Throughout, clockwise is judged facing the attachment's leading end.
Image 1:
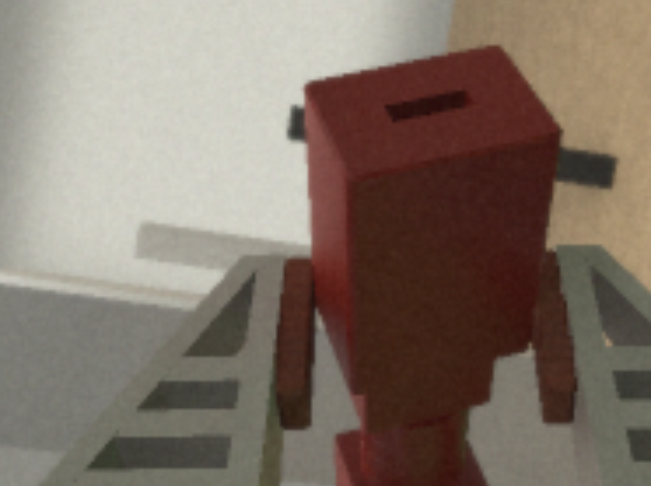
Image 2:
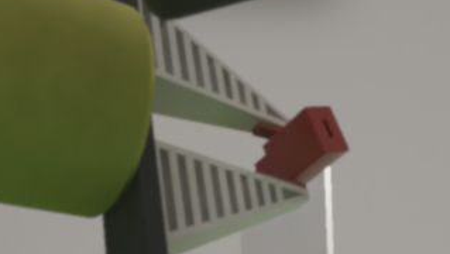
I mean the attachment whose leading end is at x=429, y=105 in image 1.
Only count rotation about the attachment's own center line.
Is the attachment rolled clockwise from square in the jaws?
no
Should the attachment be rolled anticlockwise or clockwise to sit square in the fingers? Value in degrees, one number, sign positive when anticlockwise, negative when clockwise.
-19
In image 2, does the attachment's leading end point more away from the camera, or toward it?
toward
